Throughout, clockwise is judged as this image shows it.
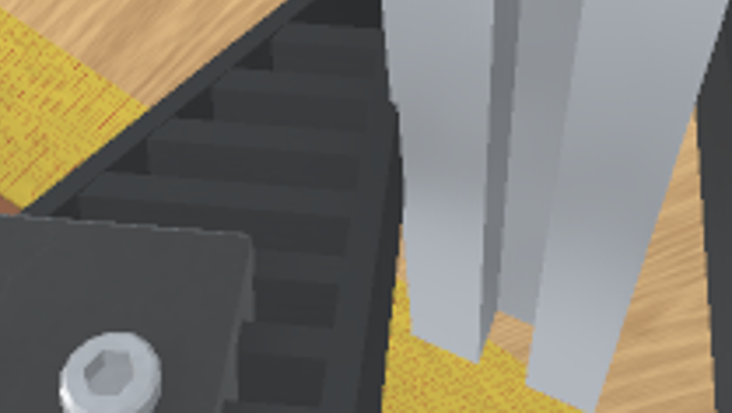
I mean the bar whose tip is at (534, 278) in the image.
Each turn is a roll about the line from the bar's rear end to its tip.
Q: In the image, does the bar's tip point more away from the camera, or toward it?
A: away
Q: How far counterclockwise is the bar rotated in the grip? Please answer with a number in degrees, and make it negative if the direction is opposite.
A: -17
